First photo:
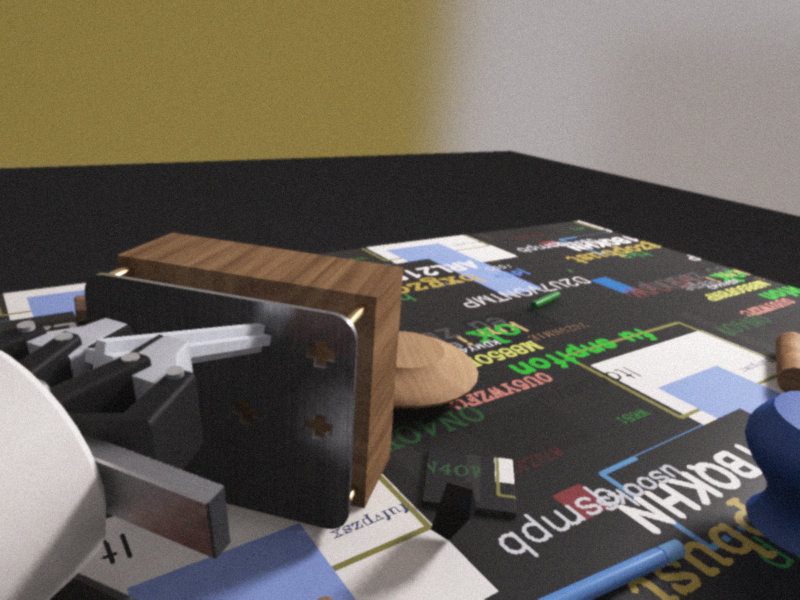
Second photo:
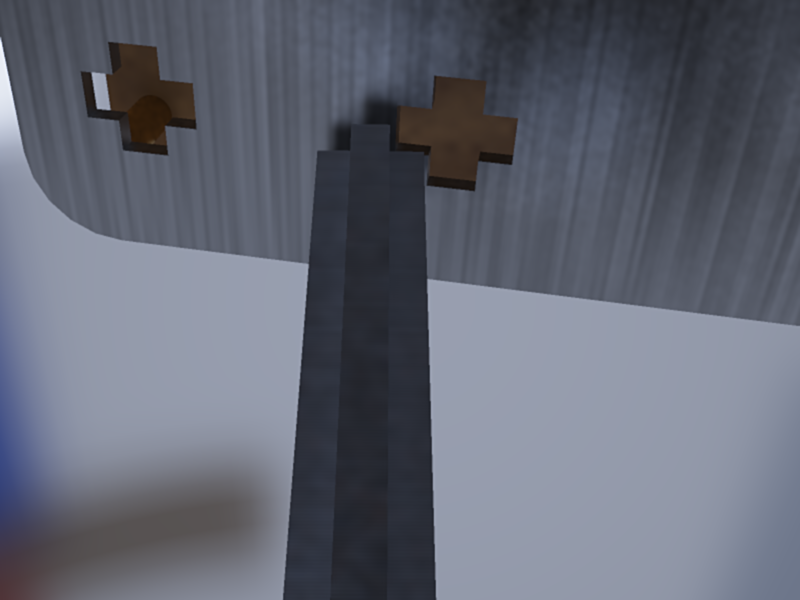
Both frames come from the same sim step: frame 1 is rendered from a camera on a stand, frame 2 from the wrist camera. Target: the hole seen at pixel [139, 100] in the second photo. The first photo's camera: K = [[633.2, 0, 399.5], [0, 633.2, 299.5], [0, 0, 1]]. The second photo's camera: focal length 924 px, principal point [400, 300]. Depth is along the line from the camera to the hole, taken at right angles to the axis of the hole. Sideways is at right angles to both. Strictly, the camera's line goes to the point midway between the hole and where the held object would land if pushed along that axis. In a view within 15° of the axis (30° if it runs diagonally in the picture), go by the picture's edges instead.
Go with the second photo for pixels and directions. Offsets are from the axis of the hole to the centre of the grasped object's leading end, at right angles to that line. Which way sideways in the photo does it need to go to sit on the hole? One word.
left
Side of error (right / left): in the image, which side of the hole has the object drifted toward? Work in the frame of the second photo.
Right
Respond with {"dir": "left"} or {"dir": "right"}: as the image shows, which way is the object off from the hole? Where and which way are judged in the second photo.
{"dir": "right"}
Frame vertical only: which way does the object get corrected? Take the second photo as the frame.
Toward the top
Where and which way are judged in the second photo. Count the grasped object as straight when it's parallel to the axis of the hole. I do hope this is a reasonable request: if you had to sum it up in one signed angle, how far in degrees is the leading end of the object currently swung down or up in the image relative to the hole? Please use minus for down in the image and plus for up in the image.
+17°
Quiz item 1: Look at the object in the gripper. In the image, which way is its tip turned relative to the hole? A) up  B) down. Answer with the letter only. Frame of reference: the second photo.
A
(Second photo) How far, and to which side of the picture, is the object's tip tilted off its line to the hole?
9° to the left
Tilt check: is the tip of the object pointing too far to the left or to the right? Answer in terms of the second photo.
left
